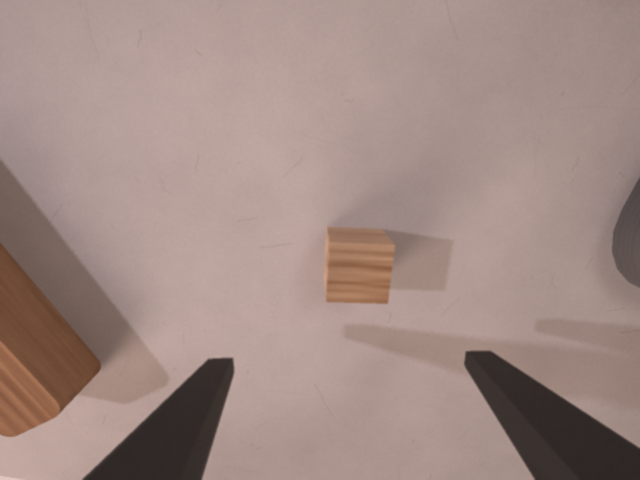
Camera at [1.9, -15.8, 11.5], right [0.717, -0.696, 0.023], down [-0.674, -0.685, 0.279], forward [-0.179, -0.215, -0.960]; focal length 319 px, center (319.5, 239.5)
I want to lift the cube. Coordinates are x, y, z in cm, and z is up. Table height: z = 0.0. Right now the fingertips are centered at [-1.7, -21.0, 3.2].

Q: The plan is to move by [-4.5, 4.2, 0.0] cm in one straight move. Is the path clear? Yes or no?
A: Yes

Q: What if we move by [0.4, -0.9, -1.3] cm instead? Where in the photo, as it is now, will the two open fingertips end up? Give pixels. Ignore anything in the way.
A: [269, 348] and [471, 342]

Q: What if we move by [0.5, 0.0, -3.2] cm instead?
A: [261, 304] and [438, 299]

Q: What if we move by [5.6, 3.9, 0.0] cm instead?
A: [265, 127] and [550, 123]
